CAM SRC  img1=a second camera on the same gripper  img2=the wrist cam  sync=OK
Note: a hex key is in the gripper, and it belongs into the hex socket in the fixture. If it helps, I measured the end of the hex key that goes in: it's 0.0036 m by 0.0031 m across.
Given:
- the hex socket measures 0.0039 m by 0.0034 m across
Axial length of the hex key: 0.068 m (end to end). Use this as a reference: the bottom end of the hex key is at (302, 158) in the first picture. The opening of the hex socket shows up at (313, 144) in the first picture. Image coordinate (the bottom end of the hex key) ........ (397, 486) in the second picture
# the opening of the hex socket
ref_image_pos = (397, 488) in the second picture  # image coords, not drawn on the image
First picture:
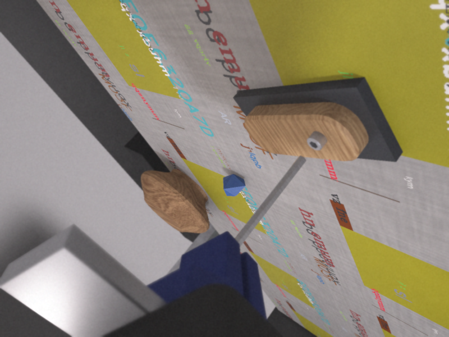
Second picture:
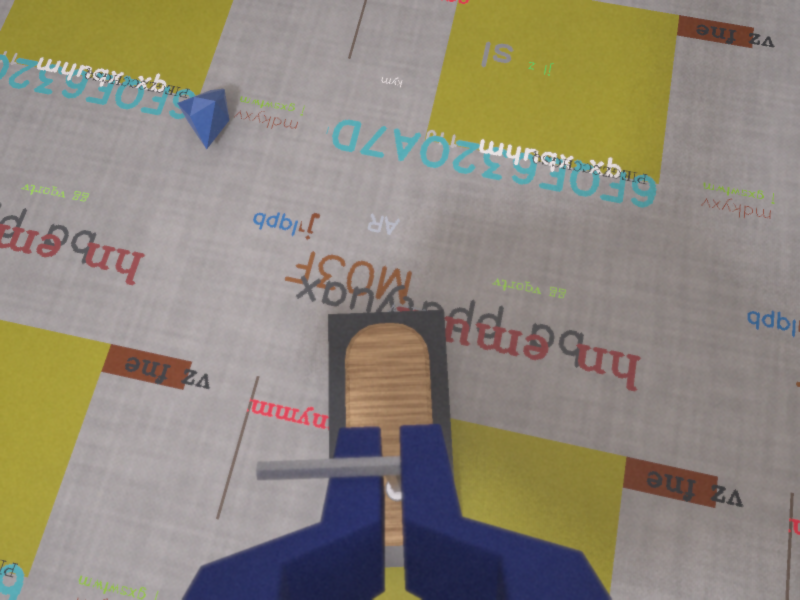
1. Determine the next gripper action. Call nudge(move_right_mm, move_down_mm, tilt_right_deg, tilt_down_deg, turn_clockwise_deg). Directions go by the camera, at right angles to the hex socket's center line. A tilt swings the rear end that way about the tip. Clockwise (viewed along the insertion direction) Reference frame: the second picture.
nudge(-0.1, 0.1, 0, 0, 0)
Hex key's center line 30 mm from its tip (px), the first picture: (256, 217)
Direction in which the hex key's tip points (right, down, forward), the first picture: [0.62, -0.72, 0.32]
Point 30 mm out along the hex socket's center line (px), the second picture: (395, 481)
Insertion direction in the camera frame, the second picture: [0.01, 0.31, 0.95]
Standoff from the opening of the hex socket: 7.5 mm
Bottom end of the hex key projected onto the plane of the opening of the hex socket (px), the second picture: (397, 487)
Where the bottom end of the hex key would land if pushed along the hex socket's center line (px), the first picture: (313, 144)
